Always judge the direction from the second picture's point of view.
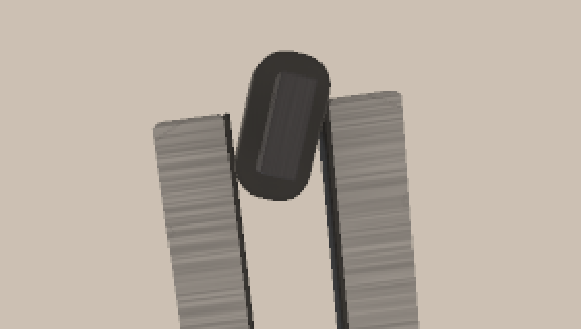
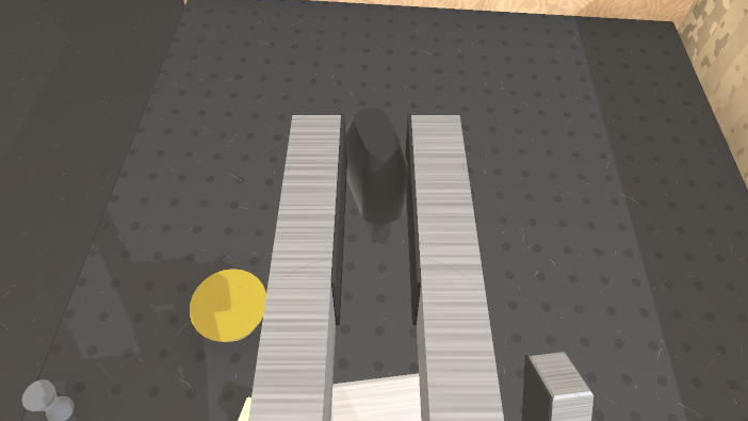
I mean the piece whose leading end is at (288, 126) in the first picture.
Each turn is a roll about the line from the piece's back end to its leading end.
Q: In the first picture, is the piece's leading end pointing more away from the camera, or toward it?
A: toward
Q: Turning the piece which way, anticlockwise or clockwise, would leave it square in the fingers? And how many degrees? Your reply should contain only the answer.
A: 19° clockwise
